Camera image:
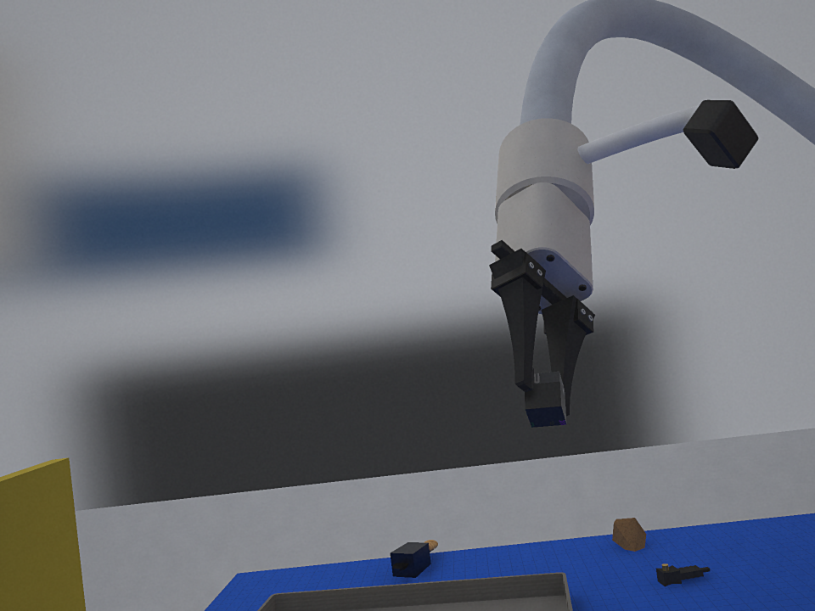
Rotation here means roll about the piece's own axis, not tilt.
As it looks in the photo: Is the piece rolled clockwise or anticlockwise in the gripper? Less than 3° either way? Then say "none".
clockwise
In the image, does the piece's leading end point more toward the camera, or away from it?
toward
